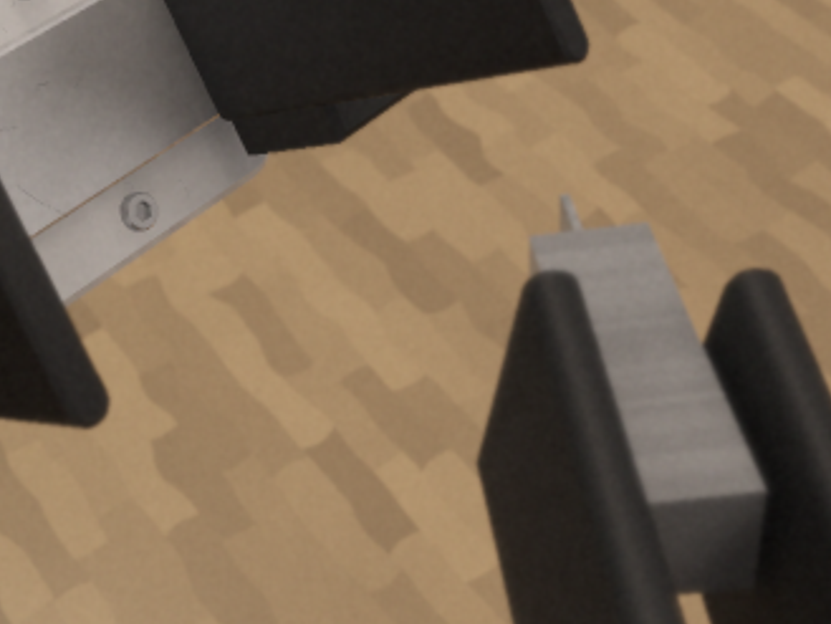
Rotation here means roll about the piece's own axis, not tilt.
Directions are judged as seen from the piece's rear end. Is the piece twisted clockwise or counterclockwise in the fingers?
counterclockwise
